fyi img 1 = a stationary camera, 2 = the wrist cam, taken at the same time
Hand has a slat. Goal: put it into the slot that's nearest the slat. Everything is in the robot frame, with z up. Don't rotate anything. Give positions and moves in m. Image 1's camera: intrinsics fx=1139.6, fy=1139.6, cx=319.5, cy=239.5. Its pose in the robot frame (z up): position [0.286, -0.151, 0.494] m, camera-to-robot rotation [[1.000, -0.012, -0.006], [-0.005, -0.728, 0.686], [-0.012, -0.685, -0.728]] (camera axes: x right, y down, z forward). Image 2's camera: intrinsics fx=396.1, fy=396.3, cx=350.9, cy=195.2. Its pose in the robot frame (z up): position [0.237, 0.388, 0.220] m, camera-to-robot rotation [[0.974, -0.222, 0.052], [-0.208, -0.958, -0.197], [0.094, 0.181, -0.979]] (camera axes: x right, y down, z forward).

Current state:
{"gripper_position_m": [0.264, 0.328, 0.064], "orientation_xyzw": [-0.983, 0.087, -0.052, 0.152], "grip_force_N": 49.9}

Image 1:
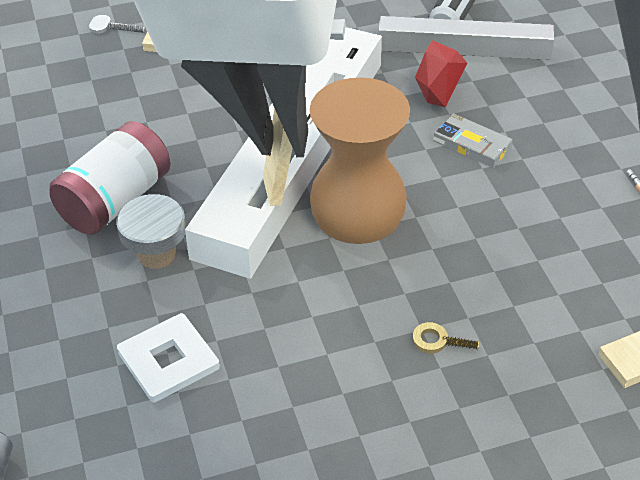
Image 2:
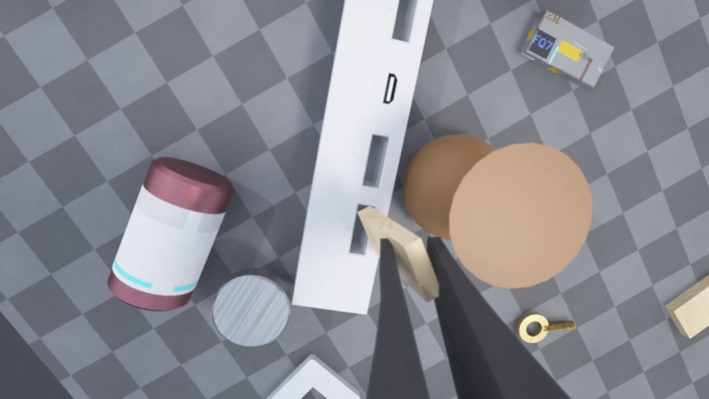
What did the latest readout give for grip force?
49.9 N
